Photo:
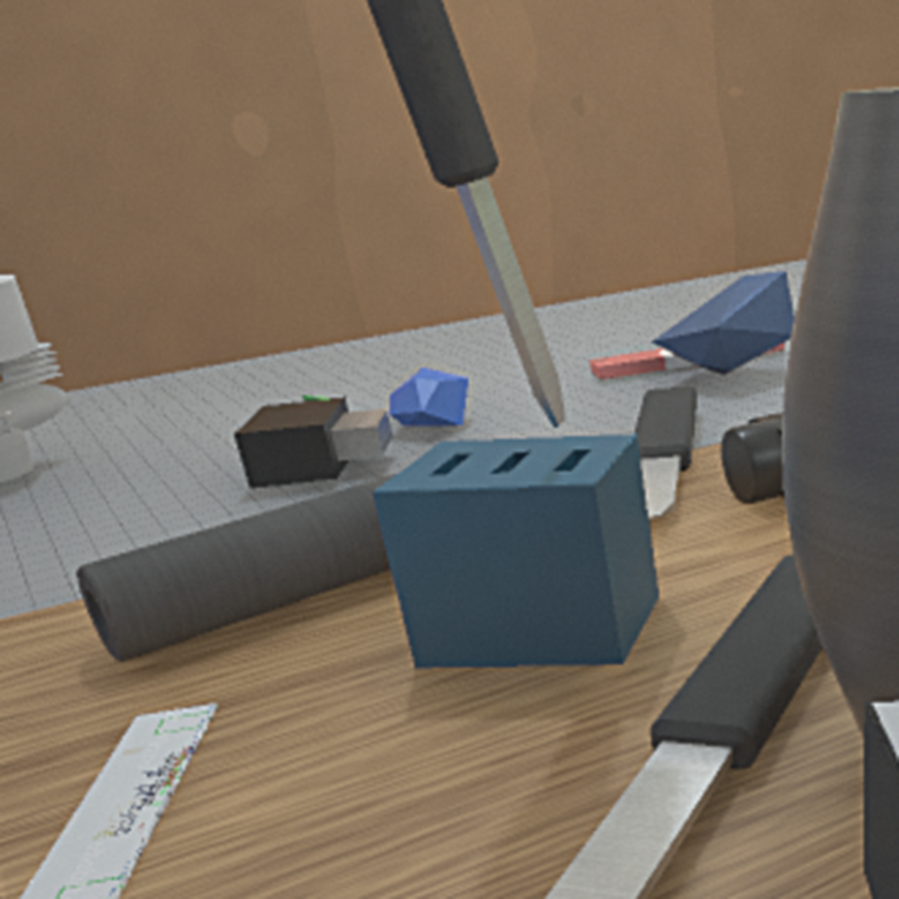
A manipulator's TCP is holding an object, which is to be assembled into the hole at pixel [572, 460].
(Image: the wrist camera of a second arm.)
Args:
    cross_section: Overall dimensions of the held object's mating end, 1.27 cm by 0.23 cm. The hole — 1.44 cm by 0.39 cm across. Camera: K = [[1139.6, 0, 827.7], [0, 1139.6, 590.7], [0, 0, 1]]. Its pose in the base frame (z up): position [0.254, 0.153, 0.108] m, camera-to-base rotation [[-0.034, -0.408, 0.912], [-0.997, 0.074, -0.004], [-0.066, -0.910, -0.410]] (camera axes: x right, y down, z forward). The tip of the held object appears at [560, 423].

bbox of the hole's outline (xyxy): [552, 449, 591, 471]
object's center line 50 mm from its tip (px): [470, 179]
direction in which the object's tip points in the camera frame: [0.25, 0.88, 0.41]
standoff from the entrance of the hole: 5.7 mm
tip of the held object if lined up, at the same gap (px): [568, 433]
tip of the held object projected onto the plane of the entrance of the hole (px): [564, 449]
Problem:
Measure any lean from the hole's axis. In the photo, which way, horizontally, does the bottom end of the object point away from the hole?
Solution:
Right
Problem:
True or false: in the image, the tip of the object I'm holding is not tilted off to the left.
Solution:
True
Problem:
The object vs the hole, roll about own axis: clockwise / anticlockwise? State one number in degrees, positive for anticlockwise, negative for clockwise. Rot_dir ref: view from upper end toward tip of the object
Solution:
4
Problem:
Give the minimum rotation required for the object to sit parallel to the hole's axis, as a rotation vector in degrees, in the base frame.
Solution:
[11, 0, 0]
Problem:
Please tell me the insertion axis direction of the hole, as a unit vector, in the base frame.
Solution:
[0.00, 0.00, -1.00]
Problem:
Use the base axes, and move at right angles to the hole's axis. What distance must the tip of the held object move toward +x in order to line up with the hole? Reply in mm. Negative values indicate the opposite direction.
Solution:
-8.1
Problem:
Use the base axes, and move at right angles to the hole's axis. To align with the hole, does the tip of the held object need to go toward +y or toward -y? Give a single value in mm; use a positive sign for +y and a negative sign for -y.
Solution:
-3.1
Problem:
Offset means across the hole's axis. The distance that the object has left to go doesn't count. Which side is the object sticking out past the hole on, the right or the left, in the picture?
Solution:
left
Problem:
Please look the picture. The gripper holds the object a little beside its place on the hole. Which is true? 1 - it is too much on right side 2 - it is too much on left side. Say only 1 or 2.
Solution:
2
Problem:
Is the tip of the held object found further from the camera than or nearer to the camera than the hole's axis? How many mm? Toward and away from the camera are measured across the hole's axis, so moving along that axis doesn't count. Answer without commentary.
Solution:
further, 8.6 mm
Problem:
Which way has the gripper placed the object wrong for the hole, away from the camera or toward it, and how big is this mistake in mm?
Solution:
Away from the camera, 8.6 mm.
